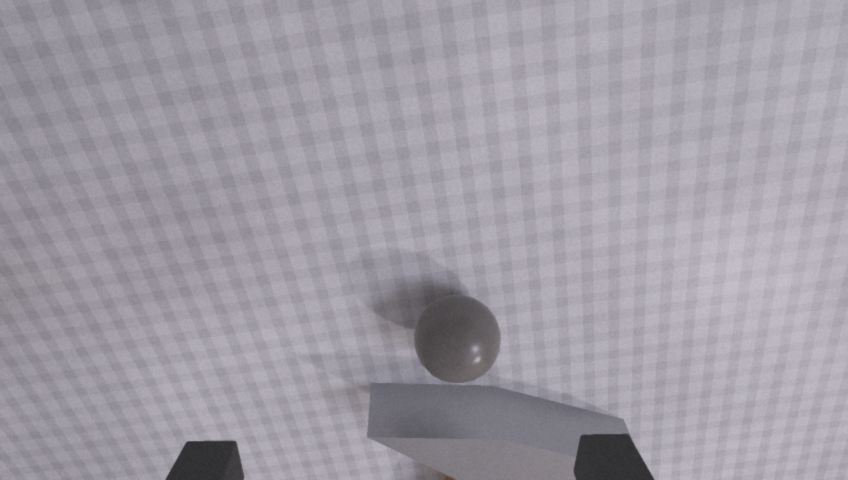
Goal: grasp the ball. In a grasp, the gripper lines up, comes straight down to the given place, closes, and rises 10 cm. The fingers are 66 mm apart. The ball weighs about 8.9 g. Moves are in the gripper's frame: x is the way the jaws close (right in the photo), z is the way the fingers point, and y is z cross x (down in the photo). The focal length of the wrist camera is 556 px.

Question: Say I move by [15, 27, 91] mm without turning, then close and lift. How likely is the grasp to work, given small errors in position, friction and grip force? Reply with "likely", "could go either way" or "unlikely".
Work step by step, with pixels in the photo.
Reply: Open fingertips: [359, 301] and [540, 299]
Their height above the table: 2 mm
Way in: clear.
The fingers overlap it by 28 mm from their tips.
Width at the pads: 30 mm
Once gripped, the pads press on it about 10° from head-on.
Weight: about 8.9 g
Center of mass: [457, 338], 7 mm horizontally from the middle of where it's gripped
The pads can hold that.
Answer: likely

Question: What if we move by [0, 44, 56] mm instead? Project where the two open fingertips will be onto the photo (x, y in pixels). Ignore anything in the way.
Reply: [306, 410] and [511, 407]

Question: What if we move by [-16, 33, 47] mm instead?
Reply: [243, 407] and [465, 403]

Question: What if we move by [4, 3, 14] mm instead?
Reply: [278, 418] and [576, 413]

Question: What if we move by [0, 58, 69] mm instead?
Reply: [317, 412] and [503, 409]

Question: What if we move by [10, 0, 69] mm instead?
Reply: [333, 272] and [549, 270]

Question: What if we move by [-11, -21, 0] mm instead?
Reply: [159, 377] and [532, 372]

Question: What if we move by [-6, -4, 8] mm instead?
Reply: [219, 413] and [541, 409]
